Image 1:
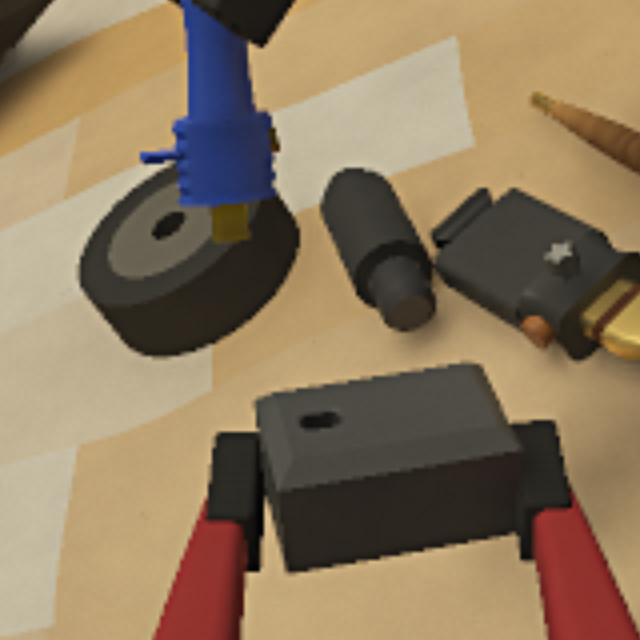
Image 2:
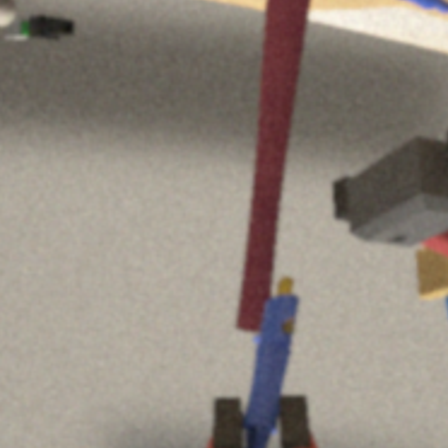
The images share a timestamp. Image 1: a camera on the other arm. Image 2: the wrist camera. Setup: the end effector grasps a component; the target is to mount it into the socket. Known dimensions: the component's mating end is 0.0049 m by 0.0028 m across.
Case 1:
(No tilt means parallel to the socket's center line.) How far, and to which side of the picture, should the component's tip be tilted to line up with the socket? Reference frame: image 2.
11° to the left
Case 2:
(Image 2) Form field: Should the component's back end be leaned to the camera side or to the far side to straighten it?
The back end should be leaned 9° to the far side.
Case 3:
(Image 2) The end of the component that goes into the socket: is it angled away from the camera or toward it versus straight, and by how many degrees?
Away from the camera, 9°
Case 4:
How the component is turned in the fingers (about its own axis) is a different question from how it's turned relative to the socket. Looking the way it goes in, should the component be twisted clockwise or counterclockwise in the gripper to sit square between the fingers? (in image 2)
It should be twisted counterclockwise in the gripper.
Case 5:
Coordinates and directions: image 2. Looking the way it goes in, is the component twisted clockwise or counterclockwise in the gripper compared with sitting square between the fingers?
It's twisted clockwise in the gripper.
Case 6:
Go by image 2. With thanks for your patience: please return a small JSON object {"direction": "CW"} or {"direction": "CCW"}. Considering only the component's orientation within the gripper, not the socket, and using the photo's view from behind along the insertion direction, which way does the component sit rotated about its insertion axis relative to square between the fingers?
{"direction": "CW"}
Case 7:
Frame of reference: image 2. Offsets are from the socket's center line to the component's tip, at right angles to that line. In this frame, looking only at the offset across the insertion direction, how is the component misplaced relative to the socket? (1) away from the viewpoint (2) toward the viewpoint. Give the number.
2
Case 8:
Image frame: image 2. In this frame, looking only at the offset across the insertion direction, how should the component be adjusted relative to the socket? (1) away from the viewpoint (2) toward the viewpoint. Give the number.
1
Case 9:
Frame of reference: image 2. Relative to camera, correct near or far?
Far
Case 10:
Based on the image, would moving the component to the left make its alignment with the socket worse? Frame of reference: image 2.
Yes
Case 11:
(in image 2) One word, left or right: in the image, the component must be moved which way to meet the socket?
right
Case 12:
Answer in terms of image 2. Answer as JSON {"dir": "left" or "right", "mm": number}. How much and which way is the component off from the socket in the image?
{"dir": "left", "mm": 27}
